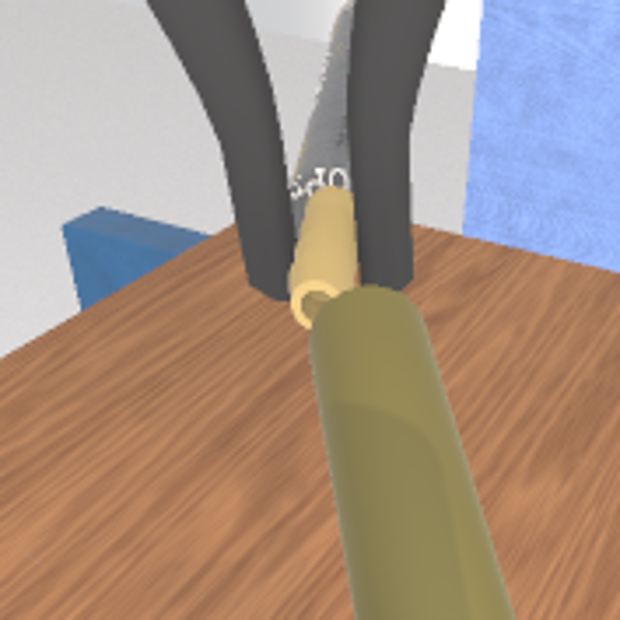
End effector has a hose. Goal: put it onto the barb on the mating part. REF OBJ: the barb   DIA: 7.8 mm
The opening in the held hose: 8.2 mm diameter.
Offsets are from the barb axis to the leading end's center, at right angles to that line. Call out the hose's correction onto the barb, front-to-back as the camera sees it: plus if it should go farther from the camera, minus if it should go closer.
+4.0 mm
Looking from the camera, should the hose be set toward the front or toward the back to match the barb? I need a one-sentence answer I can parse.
It should be set toward the back.
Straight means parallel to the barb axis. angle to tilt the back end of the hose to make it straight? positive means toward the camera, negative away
+1.7°
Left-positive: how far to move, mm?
5.9 mm
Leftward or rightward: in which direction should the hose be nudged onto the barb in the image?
Leftward
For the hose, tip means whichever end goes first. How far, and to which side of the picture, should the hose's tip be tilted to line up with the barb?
11.8° to the right
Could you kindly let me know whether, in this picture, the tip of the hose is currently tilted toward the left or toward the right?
The tip is tilted toward the left.
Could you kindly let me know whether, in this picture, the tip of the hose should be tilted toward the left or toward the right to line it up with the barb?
The tip should be tilted toward the right.
